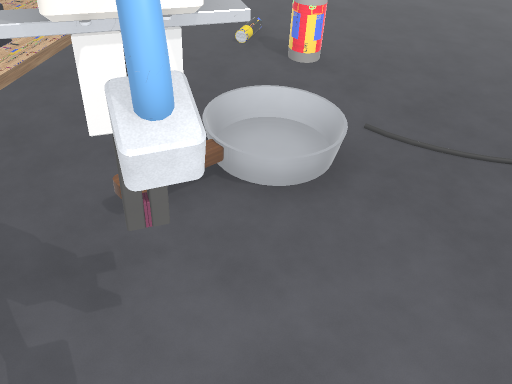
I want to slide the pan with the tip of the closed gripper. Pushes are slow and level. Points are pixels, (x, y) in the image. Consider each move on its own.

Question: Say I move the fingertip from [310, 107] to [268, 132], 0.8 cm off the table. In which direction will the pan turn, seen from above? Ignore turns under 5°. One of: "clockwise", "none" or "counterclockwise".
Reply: counterclockwise

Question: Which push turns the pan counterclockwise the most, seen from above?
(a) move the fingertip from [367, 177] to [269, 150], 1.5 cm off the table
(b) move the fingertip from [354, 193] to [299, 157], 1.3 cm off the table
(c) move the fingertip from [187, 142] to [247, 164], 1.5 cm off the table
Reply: (c)

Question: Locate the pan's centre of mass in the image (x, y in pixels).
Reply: [268, 141]

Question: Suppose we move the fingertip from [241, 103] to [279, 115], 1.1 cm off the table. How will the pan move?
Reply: It slides, and turns clockwise by about 20° (seen from above).

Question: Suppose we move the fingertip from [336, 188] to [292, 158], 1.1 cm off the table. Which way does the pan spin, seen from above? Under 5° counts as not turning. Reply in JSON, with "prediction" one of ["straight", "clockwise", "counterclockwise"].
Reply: {"prediction": "straight"}

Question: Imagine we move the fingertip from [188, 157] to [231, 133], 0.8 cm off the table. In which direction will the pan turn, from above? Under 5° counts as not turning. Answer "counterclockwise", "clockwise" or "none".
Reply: clockwise
